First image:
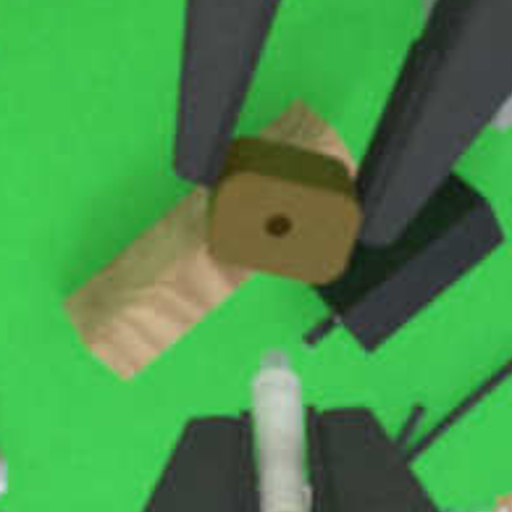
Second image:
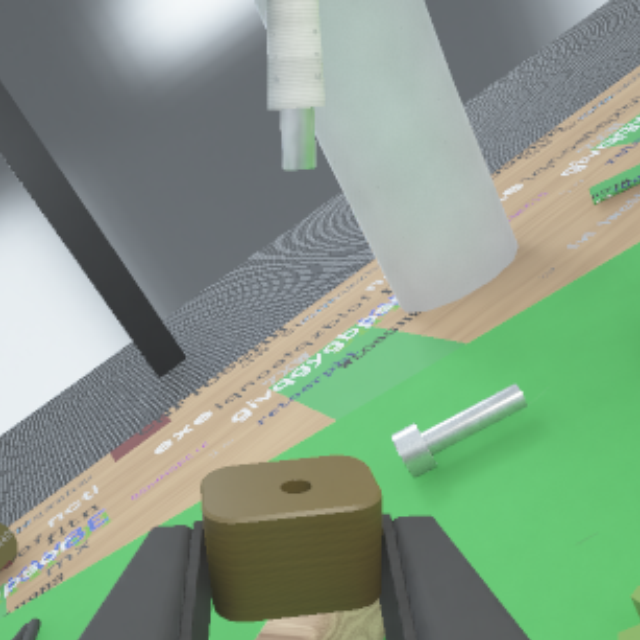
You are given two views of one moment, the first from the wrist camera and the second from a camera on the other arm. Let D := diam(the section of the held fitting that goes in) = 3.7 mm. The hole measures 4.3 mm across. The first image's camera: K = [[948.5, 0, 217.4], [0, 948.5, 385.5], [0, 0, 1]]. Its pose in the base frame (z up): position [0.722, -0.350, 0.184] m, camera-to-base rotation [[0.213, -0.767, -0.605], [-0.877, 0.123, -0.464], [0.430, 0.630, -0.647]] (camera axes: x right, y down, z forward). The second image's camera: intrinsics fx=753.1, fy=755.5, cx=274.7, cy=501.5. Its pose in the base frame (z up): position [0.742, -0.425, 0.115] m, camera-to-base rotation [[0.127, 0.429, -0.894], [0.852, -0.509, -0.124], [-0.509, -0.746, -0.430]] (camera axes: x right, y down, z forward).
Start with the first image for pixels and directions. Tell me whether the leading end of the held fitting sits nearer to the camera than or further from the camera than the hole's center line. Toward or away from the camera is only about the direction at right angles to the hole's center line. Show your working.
The first image: leading end at (274, 360), hole at (278, 226)
The second image: leading end at (299, 168), hole at (295, 486)
Let g be the gap along the axis, d the offset away from the first image's camera, and s the offset to the right in the first image
s ≈ -2.1 mm
In the first image it looks 17.1 mm out along the axis: 0.46 g + 0.89 d + 0.01 s = 17.1
In the second image it looks 35.4 mm out along the axis: 0.9 g + 0.4 d - 0.19 s = 35.4
Solving: g = 39.4 mm, d = -1.1 mm
Answer: Nearer
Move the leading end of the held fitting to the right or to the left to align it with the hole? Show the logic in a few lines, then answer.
Leading end at (274, 360), hole at (278, 226)
Gap along the axis ≈ 39.6 mm
Pushed straight in, it lands at (265, 221)
Its miss has a component of 13.0 px to the left
Scale that way ≈ 6.11 px/mm
Offset = 13.0 / 6.11 = 2.1 mm
Answer: Right
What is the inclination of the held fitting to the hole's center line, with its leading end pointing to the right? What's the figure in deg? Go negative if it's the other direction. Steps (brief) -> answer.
Leading end at (274, 360)
20 mm back along its center line: (280, 461)
If it were straight, that would be at (280, 461)
The difference has a component of 0.0 px to the left
At about 8.84 px/mm, that's 0.0 / 8.84 = 0.0 mm
Its back end leans asin(0.0 / 20) = 0° that way
Answer: 0
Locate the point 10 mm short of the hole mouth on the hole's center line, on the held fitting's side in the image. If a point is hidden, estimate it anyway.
(281, 255)
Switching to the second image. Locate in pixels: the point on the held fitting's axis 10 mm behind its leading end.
(295, 65)
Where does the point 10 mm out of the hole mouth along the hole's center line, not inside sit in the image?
(292, 417)
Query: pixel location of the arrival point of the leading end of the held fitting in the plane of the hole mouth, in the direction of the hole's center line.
(313, 485)
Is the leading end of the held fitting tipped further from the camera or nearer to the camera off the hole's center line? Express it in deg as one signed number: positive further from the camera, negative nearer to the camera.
0
